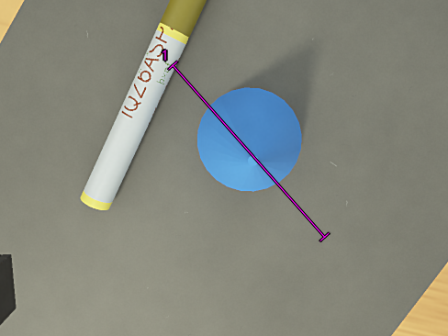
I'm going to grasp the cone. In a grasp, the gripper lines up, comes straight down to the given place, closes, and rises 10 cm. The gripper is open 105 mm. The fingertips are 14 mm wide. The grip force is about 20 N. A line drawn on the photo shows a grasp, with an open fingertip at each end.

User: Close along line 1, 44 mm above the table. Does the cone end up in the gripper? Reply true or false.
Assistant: true
